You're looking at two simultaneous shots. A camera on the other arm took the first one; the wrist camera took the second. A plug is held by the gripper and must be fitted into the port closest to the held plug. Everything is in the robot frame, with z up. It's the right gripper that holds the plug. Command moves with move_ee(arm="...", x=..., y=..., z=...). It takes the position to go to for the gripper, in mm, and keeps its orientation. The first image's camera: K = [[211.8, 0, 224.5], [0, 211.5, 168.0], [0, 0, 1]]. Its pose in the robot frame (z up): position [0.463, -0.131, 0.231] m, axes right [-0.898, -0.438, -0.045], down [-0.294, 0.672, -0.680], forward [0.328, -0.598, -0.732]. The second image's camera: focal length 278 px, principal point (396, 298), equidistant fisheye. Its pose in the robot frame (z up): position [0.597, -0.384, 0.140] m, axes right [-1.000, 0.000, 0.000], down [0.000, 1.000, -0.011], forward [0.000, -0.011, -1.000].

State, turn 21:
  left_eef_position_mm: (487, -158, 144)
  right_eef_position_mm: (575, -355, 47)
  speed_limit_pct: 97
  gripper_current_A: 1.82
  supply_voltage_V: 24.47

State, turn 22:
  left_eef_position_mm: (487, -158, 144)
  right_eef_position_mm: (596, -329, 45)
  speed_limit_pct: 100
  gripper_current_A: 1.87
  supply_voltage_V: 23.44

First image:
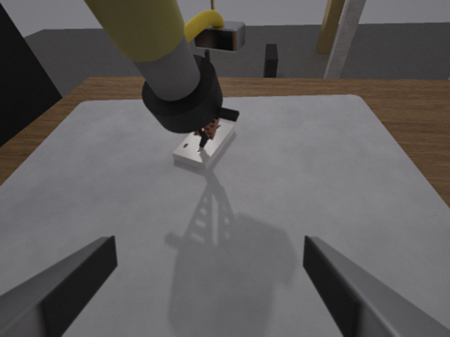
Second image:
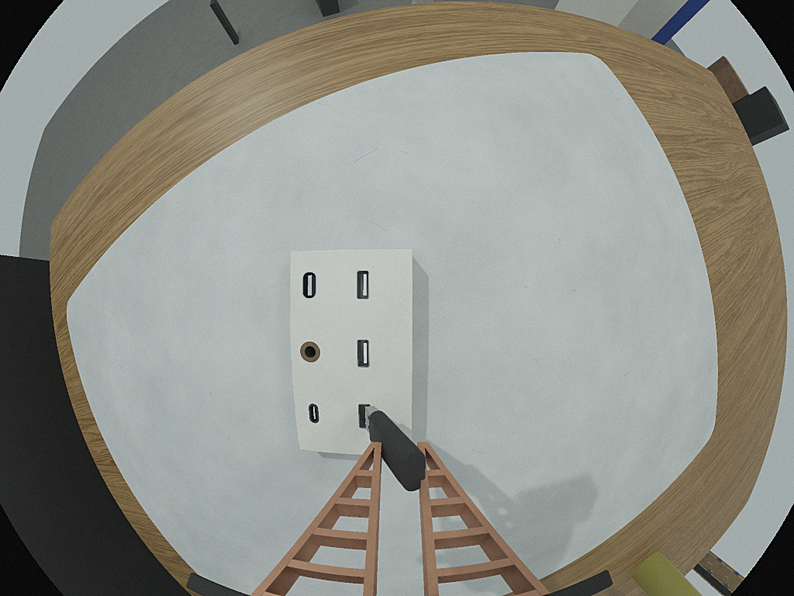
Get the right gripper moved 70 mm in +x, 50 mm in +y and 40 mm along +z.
move_ee(arm="right", x=666, y=-279, z=85)
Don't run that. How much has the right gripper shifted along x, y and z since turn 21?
(21, 26, -2)
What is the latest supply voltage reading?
23.44 V
